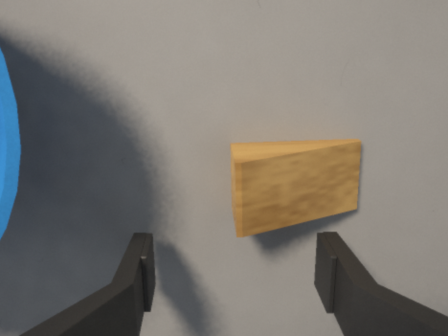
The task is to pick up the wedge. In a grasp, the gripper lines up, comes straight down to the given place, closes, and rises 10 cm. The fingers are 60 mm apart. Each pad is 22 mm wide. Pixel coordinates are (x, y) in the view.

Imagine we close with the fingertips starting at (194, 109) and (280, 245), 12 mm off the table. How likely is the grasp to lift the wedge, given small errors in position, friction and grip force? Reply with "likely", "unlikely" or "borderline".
borderline
